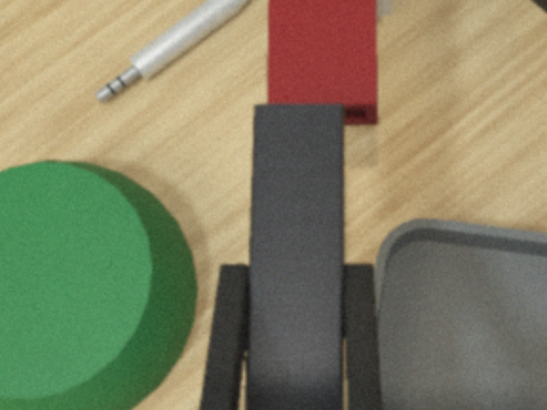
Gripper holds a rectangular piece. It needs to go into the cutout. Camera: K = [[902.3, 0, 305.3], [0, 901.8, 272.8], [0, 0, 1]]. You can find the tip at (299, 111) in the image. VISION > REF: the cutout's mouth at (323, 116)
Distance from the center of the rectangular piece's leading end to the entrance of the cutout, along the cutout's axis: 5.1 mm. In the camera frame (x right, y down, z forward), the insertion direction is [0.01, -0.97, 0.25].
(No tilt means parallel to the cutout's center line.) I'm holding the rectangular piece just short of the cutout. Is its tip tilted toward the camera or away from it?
Away from the camera.
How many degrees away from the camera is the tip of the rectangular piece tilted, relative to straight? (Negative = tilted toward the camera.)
2°
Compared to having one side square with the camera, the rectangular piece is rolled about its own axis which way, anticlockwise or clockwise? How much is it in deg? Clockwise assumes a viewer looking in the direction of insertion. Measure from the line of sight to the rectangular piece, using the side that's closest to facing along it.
Anticlockwise, 3°
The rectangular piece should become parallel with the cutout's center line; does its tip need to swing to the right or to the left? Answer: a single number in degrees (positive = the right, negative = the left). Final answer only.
0
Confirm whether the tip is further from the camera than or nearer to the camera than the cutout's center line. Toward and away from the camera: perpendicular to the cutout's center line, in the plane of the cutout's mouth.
Nearer
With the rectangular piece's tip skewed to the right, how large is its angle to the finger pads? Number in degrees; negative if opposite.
+1
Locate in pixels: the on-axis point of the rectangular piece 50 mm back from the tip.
(295, 351)
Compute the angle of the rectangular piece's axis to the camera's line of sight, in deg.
63°
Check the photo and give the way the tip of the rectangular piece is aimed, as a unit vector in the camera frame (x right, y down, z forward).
[0.01, -0.96, 0.29]
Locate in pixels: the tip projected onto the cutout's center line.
(323, 138)
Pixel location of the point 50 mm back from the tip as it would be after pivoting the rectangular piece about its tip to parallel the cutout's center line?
(297, 353)
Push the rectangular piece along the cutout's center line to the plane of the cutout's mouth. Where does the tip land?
(299, 88)
